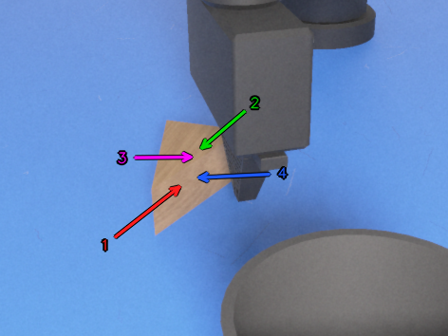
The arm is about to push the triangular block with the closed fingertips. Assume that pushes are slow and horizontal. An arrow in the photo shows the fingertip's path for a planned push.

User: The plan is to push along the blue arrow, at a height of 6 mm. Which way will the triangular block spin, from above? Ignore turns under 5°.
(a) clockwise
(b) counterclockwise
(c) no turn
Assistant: b
